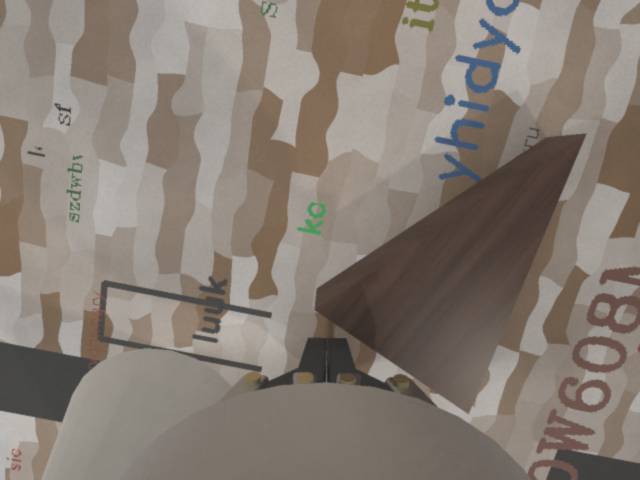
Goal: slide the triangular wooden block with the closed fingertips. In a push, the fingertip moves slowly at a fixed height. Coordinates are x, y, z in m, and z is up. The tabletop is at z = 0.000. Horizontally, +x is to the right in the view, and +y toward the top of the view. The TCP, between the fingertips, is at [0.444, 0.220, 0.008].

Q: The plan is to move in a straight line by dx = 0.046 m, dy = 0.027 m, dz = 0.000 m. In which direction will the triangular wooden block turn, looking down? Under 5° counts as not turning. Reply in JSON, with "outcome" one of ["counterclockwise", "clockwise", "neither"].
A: {"outcome": "counterclockwise"}
